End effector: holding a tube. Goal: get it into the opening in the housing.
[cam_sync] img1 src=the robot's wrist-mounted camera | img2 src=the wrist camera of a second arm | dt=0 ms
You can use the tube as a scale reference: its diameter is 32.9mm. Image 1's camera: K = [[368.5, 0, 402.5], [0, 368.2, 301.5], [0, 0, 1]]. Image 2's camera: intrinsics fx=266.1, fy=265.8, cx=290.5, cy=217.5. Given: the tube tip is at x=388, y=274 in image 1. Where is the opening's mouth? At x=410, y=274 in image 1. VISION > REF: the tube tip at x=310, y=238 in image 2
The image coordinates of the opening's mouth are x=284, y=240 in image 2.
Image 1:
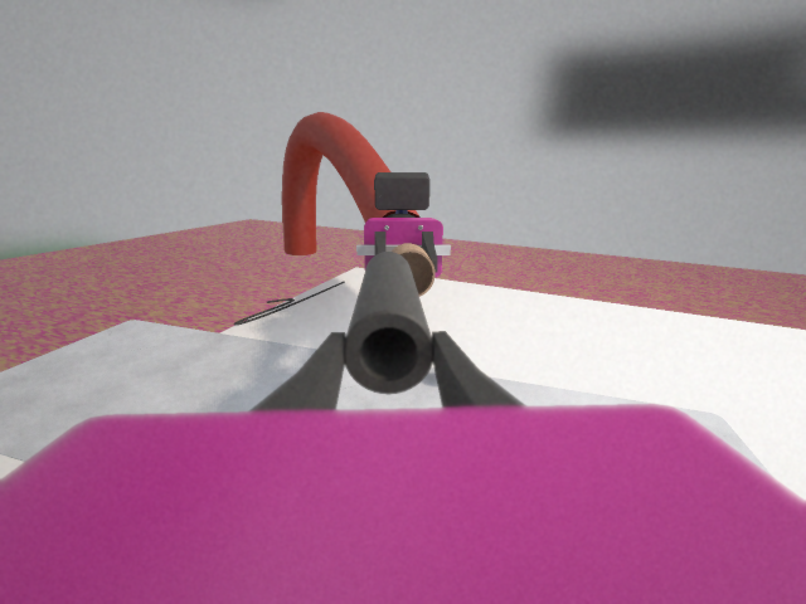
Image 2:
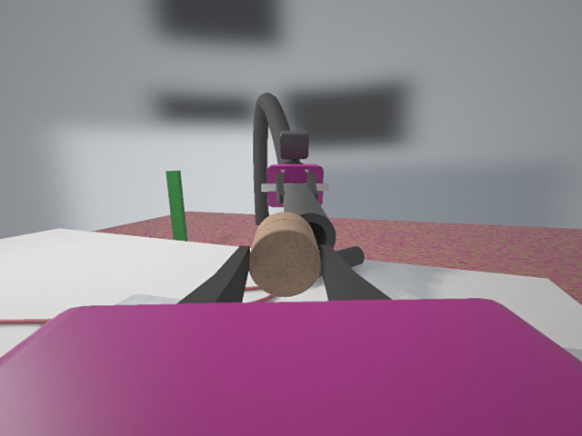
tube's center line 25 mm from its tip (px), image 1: x=388, y=282
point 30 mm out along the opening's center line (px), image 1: x=413, y=284
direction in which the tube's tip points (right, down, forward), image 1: [-0.04, -0.28, 0.96]
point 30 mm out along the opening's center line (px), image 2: x=284, y=226
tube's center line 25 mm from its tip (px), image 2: x=306, y=226
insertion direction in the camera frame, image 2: [0.03, 0.26, -0.97]
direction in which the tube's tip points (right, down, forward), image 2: [0.03, 0.26, -0.97]
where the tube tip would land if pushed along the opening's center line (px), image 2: x=310, y=239
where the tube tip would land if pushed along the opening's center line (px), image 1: x=388, y=273
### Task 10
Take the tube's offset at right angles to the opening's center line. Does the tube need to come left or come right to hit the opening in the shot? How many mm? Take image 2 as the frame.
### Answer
Left, 15.9 mm
